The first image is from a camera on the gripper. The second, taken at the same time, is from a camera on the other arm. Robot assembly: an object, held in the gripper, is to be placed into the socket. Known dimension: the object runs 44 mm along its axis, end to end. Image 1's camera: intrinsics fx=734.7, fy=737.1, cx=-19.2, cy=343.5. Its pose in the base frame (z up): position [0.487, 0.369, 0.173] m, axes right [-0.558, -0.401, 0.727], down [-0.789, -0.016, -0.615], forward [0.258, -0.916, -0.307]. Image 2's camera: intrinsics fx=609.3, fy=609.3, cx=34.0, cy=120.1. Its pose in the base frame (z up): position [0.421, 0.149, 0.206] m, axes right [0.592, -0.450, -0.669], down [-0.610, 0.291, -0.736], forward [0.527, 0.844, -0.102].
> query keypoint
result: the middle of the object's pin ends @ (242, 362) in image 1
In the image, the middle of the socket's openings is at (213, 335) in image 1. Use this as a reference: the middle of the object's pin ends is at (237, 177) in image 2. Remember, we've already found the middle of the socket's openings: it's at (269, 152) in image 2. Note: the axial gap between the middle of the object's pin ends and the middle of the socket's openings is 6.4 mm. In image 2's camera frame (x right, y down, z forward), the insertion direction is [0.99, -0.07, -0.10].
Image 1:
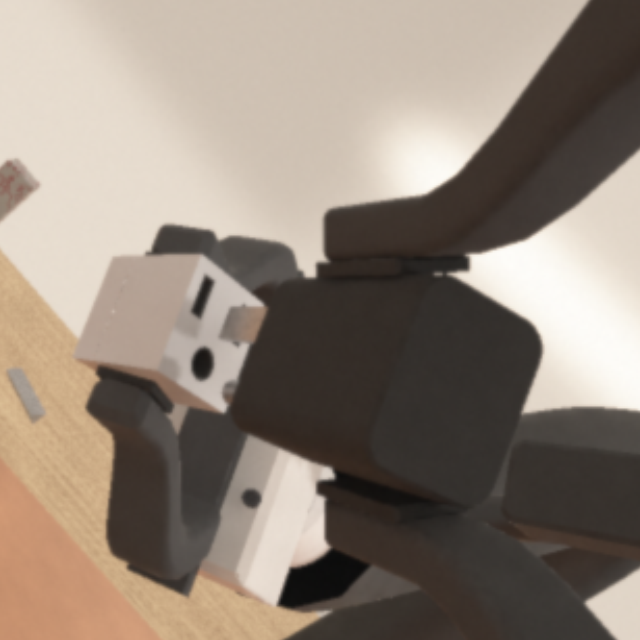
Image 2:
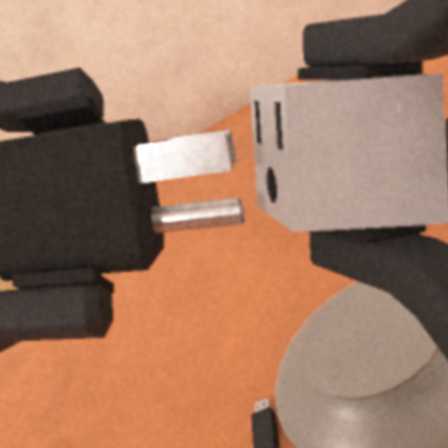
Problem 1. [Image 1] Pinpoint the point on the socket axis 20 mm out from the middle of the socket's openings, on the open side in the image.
(309, 344)
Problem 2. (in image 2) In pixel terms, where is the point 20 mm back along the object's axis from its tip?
(126, 191)
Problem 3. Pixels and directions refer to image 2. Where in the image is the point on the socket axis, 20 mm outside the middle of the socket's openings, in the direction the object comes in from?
(156, 160)
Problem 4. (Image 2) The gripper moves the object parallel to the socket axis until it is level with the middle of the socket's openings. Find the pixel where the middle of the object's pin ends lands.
(275, 175)
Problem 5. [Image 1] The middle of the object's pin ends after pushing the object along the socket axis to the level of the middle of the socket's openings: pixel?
(214, 359)
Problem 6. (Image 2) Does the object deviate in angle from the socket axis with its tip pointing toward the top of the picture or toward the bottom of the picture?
up
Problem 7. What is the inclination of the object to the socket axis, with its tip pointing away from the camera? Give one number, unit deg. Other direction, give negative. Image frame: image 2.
-16
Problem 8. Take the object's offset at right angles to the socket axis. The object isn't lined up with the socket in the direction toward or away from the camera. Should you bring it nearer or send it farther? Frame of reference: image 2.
Farther
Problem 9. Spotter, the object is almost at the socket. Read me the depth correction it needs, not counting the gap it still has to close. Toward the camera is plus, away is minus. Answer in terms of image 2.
-2.1 mm
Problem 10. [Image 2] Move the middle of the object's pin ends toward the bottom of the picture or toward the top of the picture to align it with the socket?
up
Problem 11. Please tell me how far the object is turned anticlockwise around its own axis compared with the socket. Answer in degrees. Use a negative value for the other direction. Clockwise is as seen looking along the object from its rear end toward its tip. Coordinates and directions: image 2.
+3
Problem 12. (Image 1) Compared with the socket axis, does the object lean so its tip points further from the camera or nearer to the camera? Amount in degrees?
further, 16°
